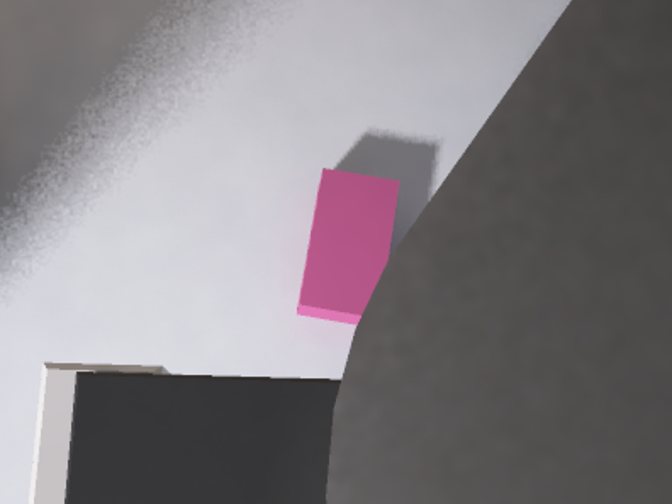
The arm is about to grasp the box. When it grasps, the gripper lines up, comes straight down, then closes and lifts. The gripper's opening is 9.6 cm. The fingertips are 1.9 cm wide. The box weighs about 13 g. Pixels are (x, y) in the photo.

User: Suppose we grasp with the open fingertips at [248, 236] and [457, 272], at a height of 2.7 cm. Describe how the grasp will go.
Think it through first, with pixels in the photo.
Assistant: Way in: clear.
Between the pads: nothing. They close 0.7 cm short of it.
Answer: The fingers miss it, and close on air.
